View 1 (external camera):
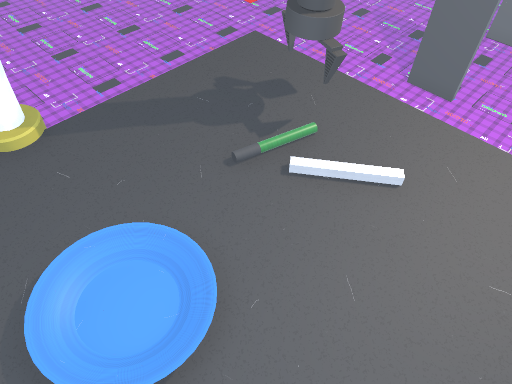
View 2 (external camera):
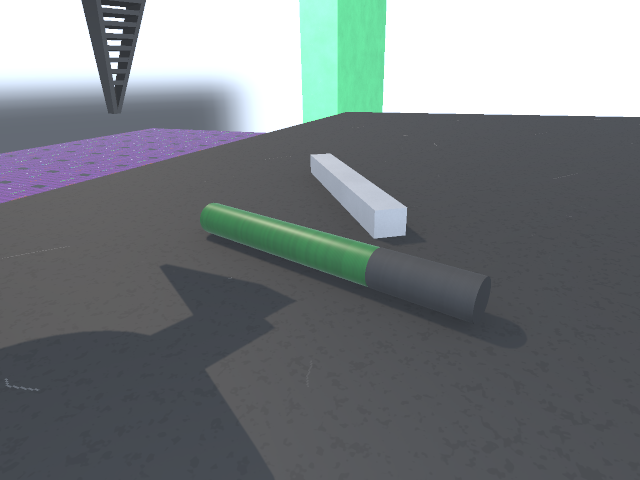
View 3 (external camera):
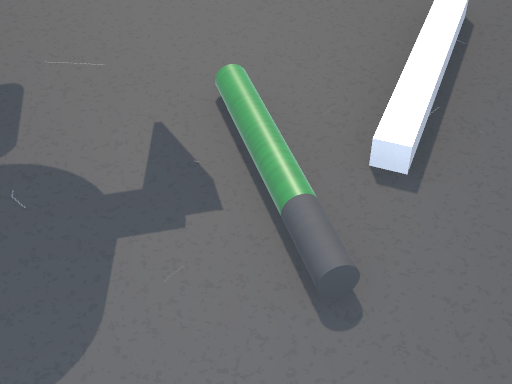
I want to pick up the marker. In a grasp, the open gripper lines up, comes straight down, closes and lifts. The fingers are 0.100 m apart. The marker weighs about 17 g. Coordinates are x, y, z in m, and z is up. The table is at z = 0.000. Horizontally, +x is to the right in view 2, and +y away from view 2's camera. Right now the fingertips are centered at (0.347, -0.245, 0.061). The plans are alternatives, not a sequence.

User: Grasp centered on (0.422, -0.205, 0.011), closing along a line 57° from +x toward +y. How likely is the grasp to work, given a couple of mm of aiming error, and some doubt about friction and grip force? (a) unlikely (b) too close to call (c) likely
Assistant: b

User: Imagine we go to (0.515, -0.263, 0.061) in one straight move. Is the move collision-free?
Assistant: Yes

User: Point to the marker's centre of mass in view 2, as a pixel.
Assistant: (316, 249)

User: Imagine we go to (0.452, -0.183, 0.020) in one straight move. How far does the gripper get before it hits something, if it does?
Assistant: All the way

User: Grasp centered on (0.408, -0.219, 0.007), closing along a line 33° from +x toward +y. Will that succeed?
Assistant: No.
